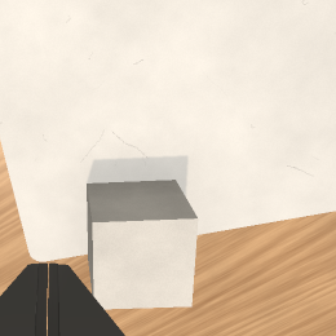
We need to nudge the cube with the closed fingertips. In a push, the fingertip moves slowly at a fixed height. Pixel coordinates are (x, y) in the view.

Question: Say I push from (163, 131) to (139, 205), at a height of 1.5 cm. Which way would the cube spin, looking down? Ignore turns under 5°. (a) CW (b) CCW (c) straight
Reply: c
